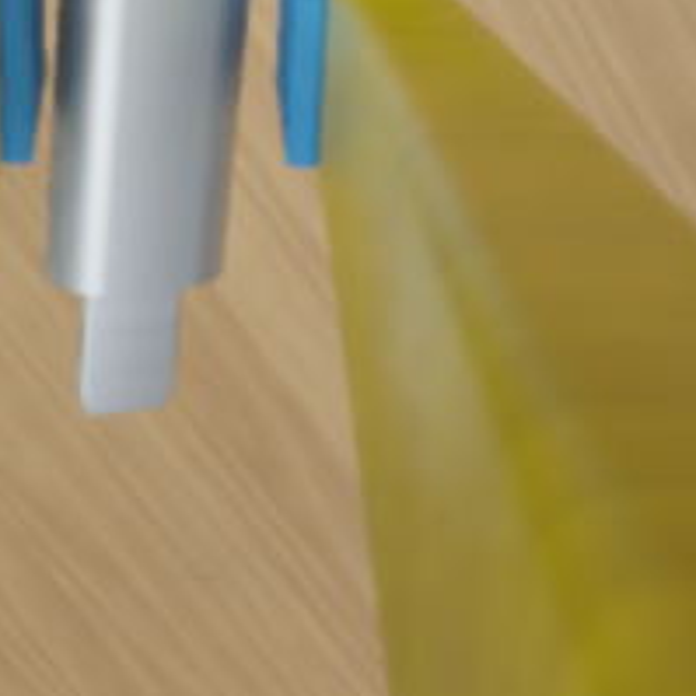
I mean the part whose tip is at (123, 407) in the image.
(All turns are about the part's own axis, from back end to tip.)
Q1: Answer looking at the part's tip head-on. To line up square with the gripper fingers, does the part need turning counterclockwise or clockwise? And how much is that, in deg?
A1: 18° counterclockwise
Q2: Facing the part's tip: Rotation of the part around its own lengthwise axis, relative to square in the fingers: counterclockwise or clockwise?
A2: Clockwise
